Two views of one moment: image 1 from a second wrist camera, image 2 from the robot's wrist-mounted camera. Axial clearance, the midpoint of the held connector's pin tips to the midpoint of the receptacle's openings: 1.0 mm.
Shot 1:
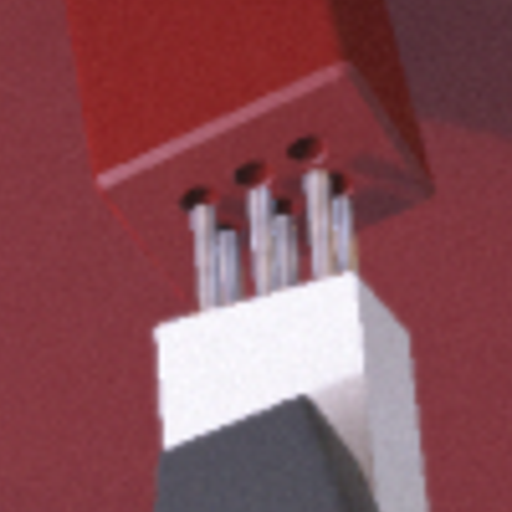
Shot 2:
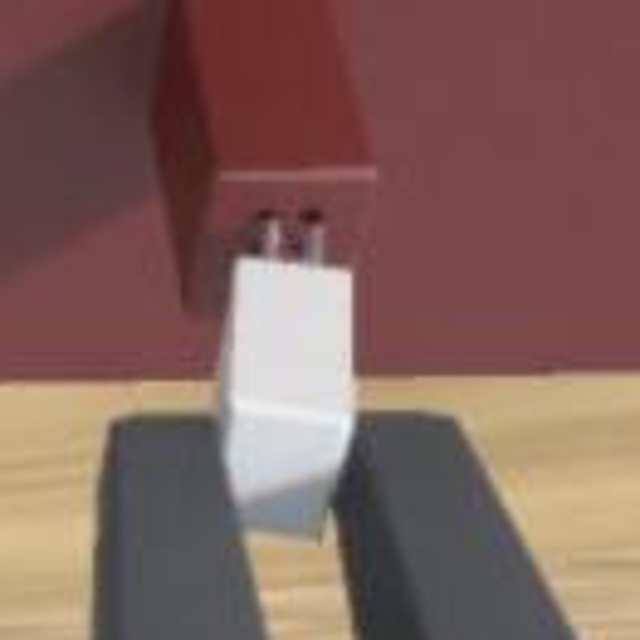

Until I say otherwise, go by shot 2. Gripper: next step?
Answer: Tilt the held connector's tail end 8.1 degrees right and 12.8 degrees away from the camera, pivoting on its tip. Then slide it straight in.
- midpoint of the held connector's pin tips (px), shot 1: (271, 207)
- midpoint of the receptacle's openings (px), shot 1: (266, 194)
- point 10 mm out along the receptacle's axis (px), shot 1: (301, 364)
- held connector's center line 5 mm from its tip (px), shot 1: (280, 309)
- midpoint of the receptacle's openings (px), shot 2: (280, 251)
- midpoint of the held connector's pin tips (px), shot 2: (283, 265)
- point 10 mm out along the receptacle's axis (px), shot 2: (309, 380)
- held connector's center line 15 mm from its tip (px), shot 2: (278, 429)
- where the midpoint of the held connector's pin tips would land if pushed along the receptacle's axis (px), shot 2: (281, 253)
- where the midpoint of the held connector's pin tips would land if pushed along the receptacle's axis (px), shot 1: (268, 191)
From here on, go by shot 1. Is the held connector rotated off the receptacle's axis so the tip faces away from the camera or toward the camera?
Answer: toward
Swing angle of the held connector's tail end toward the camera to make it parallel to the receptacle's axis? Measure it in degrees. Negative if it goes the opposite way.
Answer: 14.0
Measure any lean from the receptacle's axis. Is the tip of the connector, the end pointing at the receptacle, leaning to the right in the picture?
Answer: Yes
